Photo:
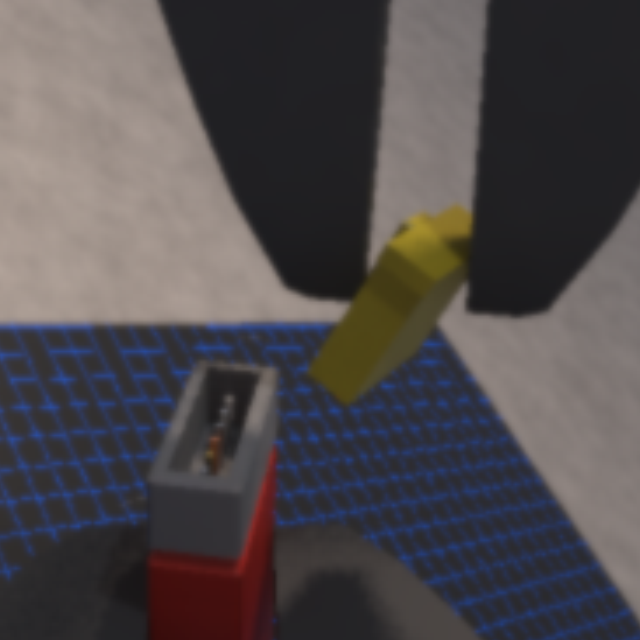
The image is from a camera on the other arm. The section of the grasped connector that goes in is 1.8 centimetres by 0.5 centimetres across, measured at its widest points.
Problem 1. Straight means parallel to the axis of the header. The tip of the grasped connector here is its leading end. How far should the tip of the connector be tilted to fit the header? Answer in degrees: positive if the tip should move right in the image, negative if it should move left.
+28°
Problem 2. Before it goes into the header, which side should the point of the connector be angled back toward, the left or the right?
It should be angled back toward the right.
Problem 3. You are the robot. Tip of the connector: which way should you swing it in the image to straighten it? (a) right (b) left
a
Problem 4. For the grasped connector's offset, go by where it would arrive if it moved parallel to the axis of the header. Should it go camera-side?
Yes.
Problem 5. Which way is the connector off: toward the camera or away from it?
Away from the camera, 6.8 mm.
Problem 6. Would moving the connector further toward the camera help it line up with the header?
Yes
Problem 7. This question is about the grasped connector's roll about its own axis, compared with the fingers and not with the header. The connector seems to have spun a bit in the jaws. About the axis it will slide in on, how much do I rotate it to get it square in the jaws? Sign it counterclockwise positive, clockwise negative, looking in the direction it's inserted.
20°
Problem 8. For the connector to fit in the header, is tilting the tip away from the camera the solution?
No
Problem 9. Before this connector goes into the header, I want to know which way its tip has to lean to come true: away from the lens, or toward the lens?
Toward the lens
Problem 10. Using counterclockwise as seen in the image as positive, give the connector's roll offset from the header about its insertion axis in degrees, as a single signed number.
-20
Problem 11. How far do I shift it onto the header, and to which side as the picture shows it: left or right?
13.8 mm to the left
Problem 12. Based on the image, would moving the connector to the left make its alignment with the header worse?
No
